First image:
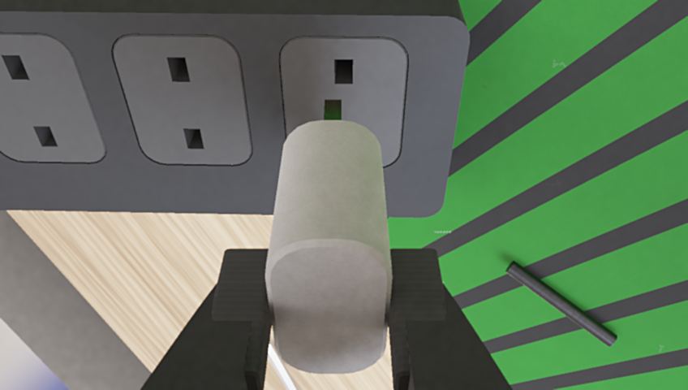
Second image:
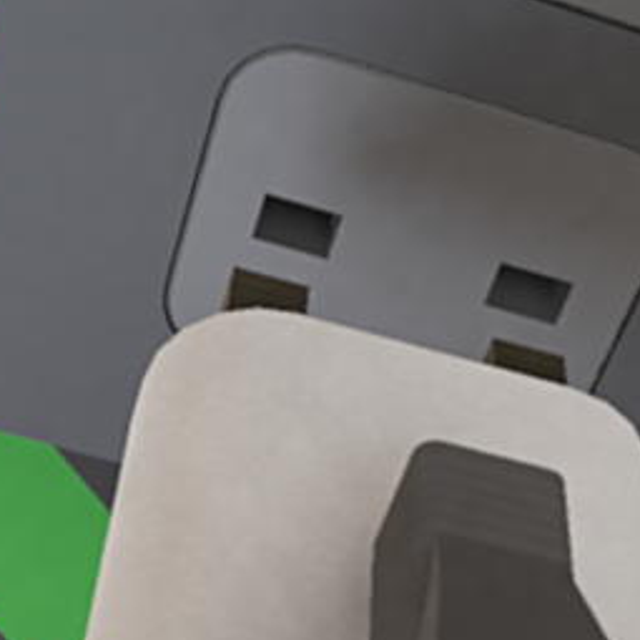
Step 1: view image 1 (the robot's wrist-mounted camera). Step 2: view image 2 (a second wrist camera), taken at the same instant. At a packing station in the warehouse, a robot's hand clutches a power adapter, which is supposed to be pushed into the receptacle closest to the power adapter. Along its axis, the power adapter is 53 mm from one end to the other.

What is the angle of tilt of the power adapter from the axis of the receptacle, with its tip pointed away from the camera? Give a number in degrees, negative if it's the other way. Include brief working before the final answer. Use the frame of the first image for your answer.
Tip at (333, 147)
50 mm back along its center line: (330, 303)
If it were straight, that would be at (322, 306)
The difference has a component of 3.0 px toward the camera
At about 3.34 px/mm, that's 3.0 / 3.34 = 0.9 mm
Its back end leans asin(0.9 / 50) = 1° that way, so its tip points away from the camera
So: 1

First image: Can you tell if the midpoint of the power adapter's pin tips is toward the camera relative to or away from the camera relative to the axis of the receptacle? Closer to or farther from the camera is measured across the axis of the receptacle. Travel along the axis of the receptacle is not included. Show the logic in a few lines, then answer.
The first image: tip at (333, 147), receptacle at (343, 108)
The second image: tip at (395, 327), receptacle at (414, 260)
Let g be the gap along the axis, d the offset away from the first image's camera, and s the offset to the right in the first image
s ≈ -2.0 mm
In the first image it looks 9.9 mm out along the axis: 0.53 g + 0.85 d + 0.01 s = 9.9
In the second image it looks 5.5 mm out along the axis: 0.52 g - 0.3 d + 0.8 s = 5.5
Solving: g = 15.0 mm, d = 2.3 mm
So: Away

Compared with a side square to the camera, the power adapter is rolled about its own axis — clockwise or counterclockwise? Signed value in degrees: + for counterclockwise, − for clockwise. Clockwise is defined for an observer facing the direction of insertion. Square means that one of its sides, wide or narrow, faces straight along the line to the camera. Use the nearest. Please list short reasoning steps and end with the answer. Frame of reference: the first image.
Across its tip, its midline runs from (325, 147) to (341, 147)
Square to the camera, that would run from (325, 146) to (341, 147)
So it's rolled about 2° counterclockwise
So: 2

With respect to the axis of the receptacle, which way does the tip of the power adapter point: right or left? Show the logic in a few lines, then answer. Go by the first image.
Tip at (333, 147)
50 mm back along its center line: (330, 303)
If it were straight, that would be at (322, 306)
The difference has a component of 7.1 px right
At about 5.38 px/mm, that's 7.1 / 5.38 = 1.3 mm
Its back end leans asin(1.3 / 50) = 1° that way, so its tip points left
So: Left

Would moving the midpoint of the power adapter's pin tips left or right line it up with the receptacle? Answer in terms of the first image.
Right

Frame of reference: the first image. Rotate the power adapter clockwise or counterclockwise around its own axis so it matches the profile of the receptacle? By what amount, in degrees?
0°
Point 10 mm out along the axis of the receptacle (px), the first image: (342, 129)
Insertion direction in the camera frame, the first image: [0.03, -0.66, 0.75]
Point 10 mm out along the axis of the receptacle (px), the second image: (412, 322)
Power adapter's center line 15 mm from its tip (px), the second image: (392, 443)
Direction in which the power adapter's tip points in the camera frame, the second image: [0.00, -0.65, 0.76]
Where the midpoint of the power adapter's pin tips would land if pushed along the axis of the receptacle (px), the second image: (398, 234)
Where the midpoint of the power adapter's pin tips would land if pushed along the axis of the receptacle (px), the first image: (336, 114)
